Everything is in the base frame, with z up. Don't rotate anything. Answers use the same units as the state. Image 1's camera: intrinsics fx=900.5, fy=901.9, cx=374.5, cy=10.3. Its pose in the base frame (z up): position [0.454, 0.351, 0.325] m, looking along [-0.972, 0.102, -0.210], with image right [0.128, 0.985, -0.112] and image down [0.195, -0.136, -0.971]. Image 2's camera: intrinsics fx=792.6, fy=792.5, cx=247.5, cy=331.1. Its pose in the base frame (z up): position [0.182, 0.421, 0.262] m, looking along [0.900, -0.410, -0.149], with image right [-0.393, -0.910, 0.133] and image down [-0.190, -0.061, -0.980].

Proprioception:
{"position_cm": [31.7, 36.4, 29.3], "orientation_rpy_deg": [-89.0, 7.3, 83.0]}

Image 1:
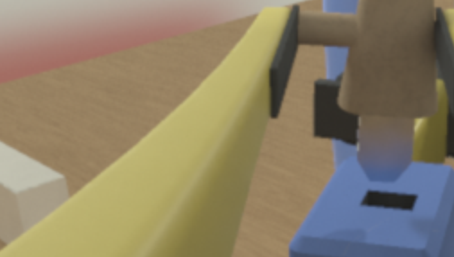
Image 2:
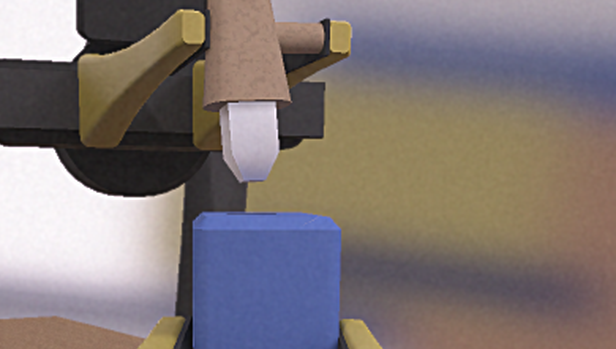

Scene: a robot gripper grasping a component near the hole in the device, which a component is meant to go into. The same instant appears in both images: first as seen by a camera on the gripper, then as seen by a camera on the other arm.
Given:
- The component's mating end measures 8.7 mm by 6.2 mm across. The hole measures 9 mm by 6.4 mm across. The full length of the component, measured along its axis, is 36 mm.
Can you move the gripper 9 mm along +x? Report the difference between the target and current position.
[0.9, 0.0, 0.0]
